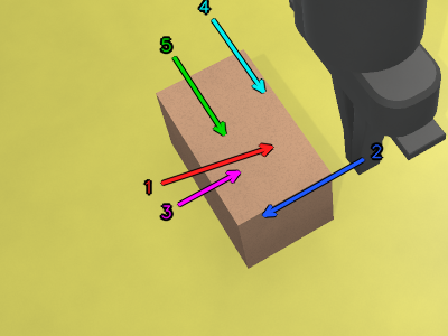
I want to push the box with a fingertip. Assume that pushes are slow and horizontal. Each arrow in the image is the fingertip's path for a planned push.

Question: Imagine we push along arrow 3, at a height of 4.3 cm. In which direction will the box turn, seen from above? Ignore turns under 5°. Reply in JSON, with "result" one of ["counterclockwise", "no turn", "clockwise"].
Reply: {"result": "counterclockwise"}
